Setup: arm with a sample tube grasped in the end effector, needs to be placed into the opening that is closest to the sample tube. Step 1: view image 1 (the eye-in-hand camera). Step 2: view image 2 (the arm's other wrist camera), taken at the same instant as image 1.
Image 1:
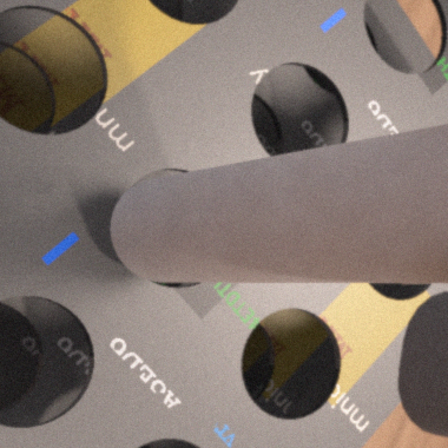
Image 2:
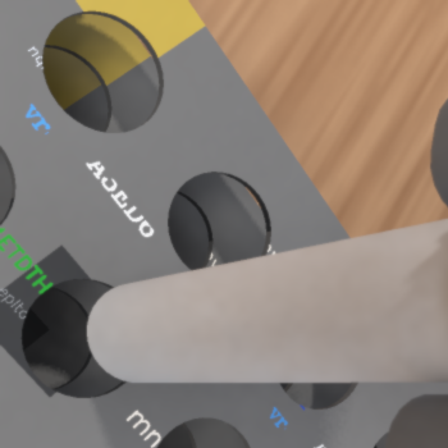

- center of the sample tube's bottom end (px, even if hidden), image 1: (160, 230)
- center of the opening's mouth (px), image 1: (177, 228)
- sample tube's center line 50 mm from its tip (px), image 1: (327, 215)
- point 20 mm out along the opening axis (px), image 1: (232, 218)
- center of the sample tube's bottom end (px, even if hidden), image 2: (135, 333)
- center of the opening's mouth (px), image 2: (85, 338)
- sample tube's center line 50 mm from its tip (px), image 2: (289, 317)
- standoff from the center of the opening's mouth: 7.0 mm
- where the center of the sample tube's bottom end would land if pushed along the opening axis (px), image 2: (120, 333)
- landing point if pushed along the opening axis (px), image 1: (143, 233)
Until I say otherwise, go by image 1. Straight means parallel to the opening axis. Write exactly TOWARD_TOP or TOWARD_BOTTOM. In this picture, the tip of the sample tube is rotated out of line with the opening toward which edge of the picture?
TOWARD_TOP
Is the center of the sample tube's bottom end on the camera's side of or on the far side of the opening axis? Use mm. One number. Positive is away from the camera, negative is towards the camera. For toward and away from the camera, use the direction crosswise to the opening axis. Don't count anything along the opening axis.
-5.6
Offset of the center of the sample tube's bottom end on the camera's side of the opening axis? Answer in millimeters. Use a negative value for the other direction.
5.6
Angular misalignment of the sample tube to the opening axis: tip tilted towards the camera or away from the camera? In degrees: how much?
away, 1°
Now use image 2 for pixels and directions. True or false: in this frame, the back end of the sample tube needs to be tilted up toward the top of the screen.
False
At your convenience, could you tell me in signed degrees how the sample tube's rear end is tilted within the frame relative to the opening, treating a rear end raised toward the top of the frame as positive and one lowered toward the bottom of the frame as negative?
+2°
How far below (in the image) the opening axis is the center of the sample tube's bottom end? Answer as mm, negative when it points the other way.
-0.9
